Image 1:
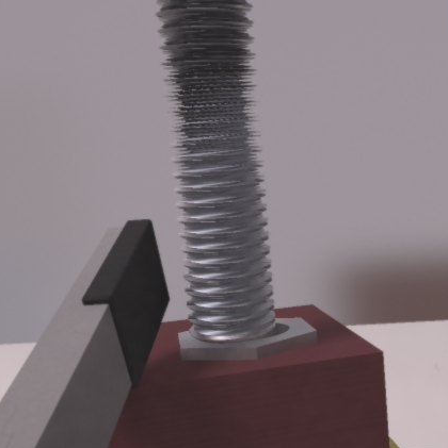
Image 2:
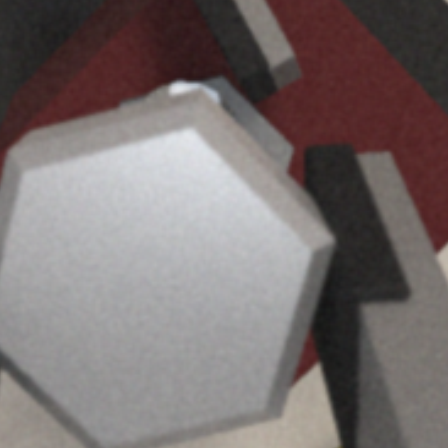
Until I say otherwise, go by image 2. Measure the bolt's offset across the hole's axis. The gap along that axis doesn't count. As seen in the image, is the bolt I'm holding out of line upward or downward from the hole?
upward
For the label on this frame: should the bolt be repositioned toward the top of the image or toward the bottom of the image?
Bottom
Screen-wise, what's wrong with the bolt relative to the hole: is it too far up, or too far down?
It's too far up on the screen.
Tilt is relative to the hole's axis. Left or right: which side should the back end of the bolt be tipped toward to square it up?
Right
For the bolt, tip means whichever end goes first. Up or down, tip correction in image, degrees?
Up 5°
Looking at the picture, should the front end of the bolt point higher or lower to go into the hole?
higher
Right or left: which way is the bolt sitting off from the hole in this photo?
left
